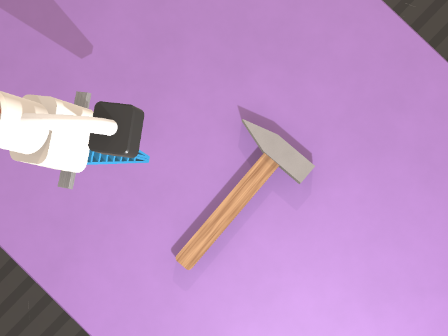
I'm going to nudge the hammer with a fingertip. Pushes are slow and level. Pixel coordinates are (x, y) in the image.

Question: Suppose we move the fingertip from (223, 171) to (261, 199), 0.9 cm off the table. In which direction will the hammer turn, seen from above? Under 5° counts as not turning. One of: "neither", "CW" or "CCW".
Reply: CCW
